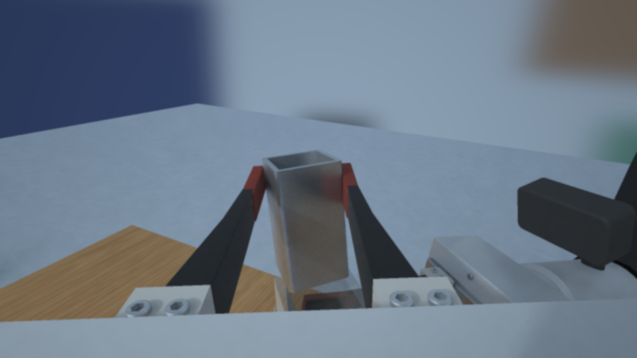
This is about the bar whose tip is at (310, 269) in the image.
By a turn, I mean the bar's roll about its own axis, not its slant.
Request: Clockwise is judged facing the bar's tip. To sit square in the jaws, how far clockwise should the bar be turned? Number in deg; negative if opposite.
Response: -18.7
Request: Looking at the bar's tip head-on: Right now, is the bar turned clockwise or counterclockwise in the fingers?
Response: Clockwise
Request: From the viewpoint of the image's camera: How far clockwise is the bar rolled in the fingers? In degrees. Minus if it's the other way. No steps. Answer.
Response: -18.7
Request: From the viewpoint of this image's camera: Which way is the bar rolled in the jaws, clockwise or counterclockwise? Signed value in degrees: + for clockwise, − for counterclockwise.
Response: -18.7
